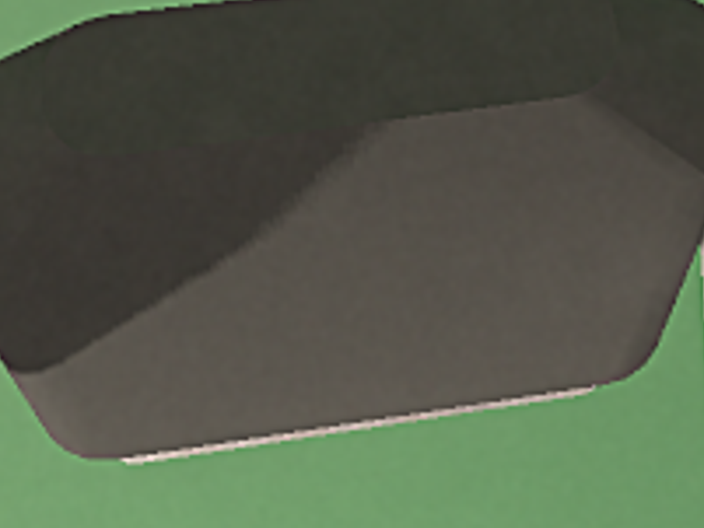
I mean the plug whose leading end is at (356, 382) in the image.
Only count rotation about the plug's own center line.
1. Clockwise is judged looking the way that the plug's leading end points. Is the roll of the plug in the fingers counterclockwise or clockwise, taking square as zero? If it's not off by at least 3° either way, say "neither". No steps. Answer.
counterclockwise

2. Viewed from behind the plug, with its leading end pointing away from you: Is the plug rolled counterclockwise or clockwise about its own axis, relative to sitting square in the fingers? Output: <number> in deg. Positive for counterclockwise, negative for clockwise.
+9

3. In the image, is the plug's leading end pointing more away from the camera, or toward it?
away

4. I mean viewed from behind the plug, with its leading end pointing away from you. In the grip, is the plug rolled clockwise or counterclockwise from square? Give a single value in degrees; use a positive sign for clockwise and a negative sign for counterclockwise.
-9
